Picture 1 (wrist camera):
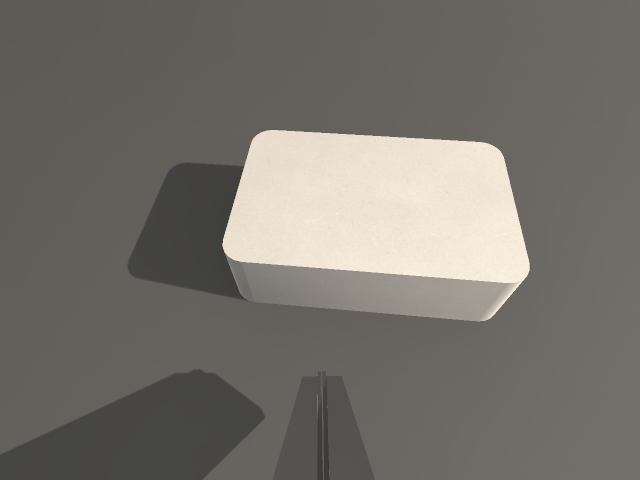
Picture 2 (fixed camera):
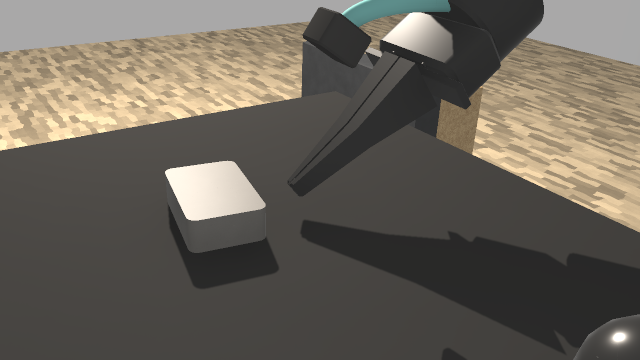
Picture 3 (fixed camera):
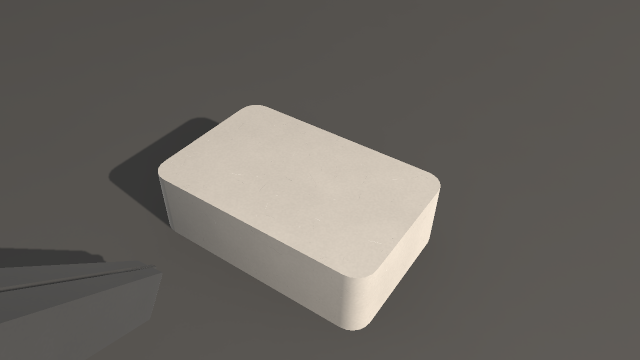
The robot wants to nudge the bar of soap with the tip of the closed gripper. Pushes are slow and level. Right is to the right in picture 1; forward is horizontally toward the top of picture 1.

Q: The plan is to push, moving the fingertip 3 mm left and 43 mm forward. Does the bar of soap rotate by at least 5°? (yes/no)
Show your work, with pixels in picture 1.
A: The push goes from (322, 395) to (311, 240).
In picture 1, it goes mostly up.
The center of mass is at (370, 220). Projected to the push's height, it's at (371, 210).
The push's line passes left of the center of mass.
Pushing up, left of the center of mass, turns it clockwise.
Answer: yes

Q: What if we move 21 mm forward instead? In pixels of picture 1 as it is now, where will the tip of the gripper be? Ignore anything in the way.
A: (322, 309)

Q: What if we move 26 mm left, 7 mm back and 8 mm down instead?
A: (212, 434)

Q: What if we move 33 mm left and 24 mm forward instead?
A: (194, 300)

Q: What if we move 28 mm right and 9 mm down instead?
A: (438, 405)

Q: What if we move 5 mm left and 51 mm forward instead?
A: (304, 217)
